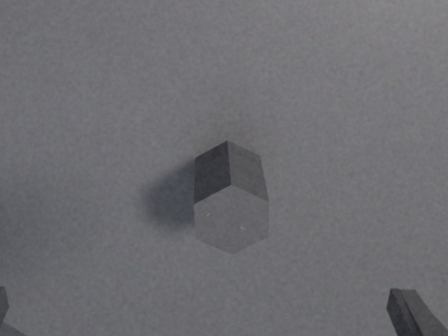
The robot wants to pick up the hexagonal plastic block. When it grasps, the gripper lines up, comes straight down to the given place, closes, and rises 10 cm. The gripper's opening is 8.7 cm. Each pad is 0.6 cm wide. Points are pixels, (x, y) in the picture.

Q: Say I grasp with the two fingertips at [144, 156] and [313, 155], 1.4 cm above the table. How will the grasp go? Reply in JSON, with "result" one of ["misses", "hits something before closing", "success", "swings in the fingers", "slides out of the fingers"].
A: {"result": "slides out of the fingers"}
